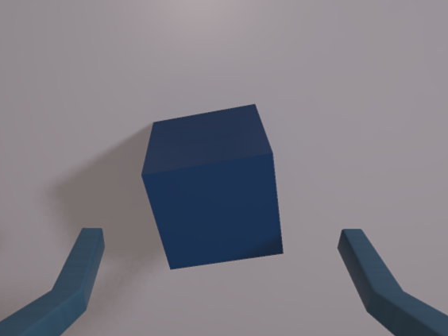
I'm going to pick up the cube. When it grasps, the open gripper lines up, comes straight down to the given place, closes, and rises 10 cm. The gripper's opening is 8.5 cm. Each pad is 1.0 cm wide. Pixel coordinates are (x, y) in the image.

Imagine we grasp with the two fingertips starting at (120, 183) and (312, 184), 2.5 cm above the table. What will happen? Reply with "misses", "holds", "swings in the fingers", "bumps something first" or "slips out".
holds
